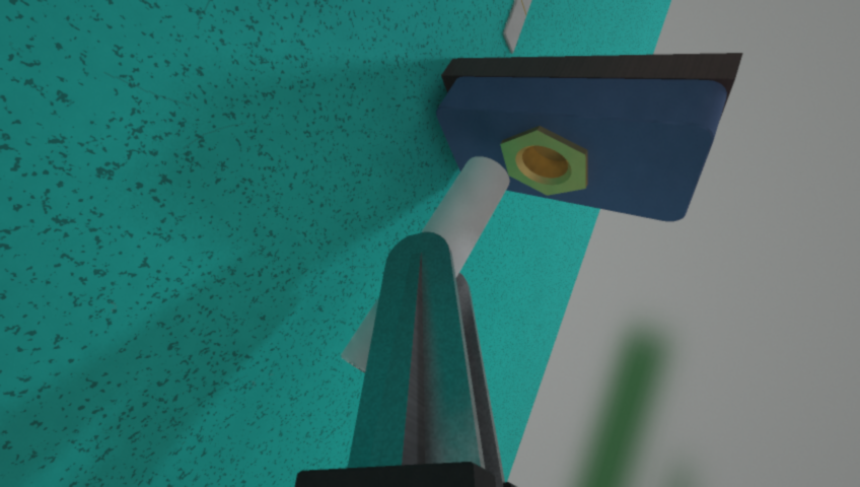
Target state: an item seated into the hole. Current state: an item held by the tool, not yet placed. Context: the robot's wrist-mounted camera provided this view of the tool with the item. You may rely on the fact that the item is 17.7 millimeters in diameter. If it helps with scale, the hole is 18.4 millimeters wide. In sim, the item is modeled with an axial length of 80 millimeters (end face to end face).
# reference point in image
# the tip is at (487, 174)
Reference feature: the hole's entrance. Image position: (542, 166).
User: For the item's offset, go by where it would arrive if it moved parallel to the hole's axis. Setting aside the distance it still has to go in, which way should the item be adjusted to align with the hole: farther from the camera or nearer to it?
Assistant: Farther

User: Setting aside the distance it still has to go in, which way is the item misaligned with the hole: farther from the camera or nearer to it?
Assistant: Nearer

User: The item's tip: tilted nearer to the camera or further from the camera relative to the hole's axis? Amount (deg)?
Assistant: Further, 5 degrees

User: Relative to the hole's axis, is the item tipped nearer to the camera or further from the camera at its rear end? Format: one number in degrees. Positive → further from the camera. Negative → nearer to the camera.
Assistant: -5

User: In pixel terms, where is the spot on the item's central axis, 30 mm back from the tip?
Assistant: (449, 236)

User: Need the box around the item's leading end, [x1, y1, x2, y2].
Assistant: [466, 156, 509, 191]

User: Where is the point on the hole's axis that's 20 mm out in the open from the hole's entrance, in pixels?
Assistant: (522, 206)

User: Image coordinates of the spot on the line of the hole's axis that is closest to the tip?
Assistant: (525, 200)

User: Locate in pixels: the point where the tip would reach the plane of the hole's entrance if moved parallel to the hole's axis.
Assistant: (505, 140)

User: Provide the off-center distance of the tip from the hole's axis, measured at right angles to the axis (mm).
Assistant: 18 mm
